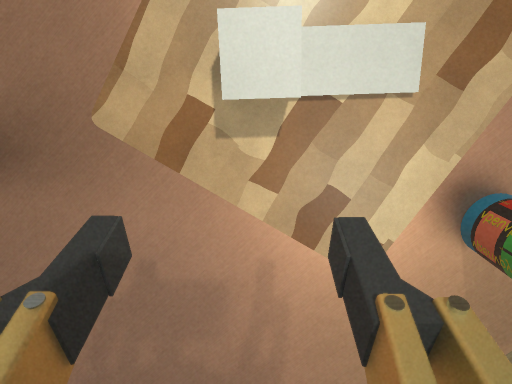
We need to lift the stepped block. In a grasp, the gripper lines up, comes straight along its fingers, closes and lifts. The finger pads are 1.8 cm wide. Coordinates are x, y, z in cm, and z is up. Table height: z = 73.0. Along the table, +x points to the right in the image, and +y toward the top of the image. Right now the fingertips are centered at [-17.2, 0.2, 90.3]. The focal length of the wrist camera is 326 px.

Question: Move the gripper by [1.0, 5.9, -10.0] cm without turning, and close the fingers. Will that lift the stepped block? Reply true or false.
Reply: true

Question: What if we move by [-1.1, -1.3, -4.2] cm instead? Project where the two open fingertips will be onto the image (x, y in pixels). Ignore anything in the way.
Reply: [141, 225] and [288, 225]

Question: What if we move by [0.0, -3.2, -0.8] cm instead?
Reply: [143, 300] and [321, 302]
